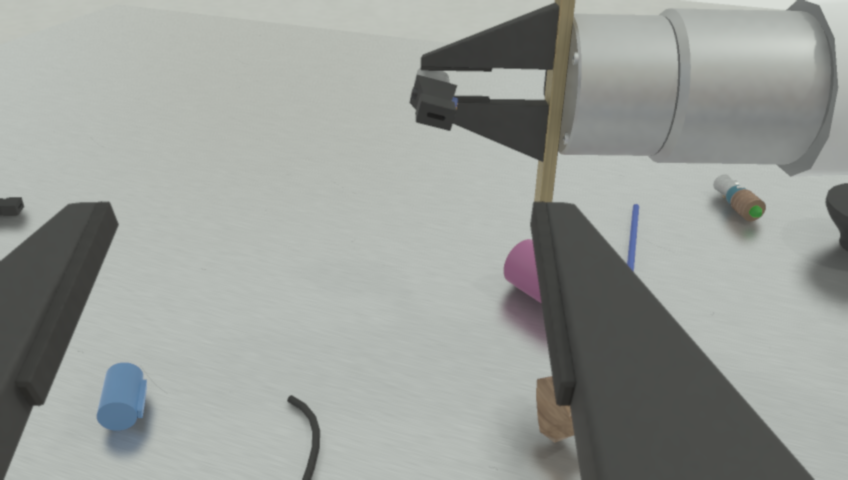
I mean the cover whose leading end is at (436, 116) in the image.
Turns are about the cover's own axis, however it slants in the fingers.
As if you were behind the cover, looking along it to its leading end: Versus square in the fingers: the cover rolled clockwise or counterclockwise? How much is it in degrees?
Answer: Counterclockwise, 13.8°
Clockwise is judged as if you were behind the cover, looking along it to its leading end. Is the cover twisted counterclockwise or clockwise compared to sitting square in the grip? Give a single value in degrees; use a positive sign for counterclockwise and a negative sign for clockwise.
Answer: 13.8
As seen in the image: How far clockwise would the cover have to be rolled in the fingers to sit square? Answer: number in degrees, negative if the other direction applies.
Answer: -13.8
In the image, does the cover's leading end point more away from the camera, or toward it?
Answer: Toward
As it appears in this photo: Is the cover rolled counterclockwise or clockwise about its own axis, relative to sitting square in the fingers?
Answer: Clockwise
